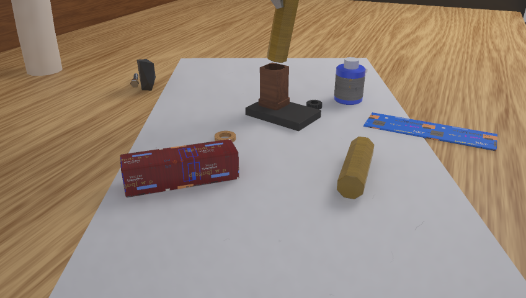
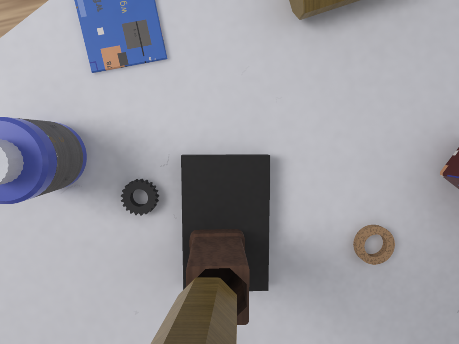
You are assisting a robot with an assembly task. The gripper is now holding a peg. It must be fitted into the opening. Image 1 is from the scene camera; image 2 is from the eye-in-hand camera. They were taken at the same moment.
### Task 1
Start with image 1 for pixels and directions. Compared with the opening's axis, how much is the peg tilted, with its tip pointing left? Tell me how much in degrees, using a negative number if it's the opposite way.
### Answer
+10

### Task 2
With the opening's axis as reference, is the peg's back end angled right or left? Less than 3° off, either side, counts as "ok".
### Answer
right

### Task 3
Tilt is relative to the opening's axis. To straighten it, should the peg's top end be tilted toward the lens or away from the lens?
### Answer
Away from the lens, 2 degrees.

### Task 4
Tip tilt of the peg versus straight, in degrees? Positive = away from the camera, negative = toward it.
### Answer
+2°

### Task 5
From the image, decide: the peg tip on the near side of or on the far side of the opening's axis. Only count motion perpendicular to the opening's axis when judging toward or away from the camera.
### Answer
far side

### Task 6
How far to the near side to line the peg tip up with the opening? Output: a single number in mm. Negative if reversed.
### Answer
+3.8

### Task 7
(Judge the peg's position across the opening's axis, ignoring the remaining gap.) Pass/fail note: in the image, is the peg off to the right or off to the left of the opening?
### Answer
Off to the right
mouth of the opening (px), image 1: (274, 66)
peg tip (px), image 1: (276, 59)
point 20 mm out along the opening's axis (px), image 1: (274, 52)
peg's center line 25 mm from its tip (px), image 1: (279, 41)
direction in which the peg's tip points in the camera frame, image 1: [-0.17, 0.85, 0.49]
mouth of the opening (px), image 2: (217, 296)
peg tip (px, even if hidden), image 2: (207, 306)
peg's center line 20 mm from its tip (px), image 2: (202, 325)
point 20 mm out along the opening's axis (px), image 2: (218, 318)
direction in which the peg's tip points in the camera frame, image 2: [0.02, 0.05, 1.00]
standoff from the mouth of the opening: 9.8 mm
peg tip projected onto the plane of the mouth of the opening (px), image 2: (208, 296)
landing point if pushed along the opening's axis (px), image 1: (276, 66)

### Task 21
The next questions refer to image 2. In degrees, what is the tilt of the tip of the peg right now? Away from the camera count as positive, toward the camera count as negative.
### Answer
+9°
